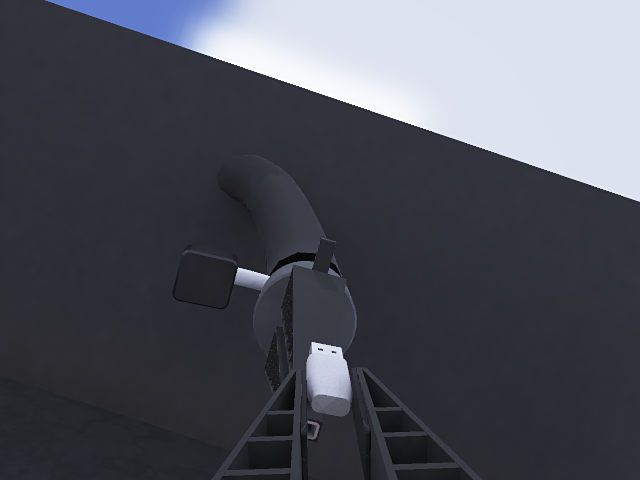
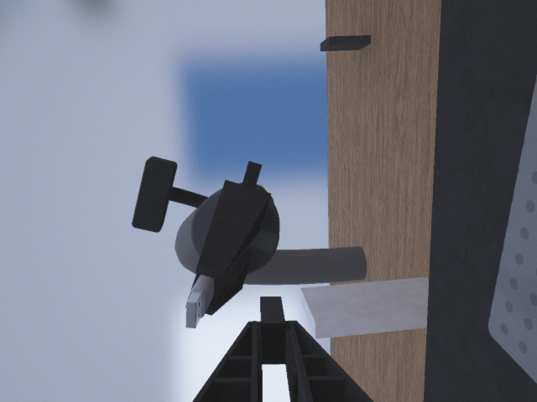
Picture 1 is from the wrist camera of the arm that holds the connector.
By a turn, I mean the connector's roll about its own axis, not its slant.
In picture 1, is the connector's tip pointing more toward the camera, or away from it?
away
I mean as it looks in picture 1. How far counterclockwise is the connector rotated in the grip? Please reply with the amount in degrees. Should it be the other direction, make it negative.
-13
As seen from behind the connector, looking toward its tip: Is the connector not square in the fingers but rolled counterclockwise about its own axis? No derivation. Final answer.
no
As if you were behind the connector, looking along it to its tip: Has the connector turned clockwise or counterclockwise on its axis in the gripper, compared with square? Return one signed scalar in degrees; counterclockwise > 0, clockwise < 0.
-13
